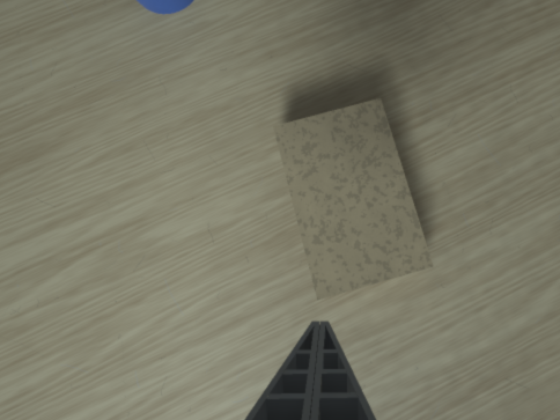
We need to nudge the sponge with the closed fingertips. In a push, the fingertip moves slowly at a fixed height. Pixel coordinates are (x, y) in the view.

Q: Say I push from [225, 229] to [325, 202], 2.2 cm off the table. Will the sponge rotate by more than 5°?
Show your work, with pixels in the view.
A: In the view, it goes mostly right.
The center of mass is at [350, 197].
The push's line passes through the center of mass.
Pushing right, through the center of mass, slides it with almost no turn.
Answer: No.
